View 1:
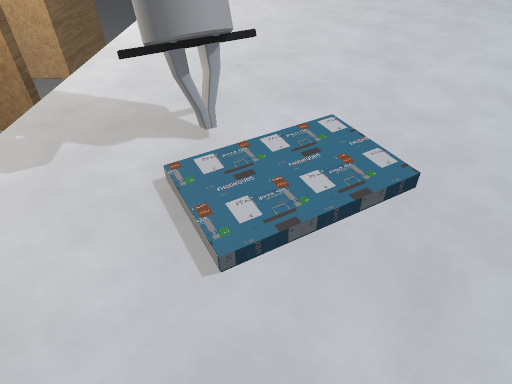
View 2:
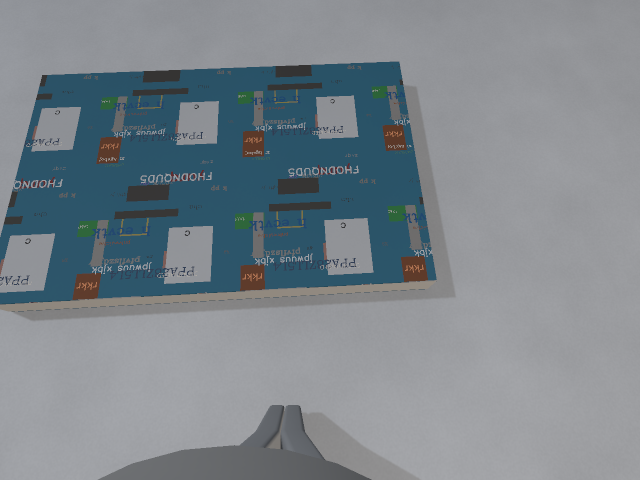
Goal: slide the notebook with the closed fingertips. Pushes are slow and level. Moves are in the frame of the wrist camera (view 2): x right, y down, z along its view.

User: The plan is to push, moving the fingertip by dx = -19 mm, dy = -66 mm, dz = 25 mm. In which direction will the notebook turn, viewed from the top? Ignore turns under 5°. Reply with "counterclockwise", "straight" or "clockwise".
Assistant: straight

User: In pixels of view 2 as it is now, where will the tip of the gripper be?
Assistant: (239, 228)
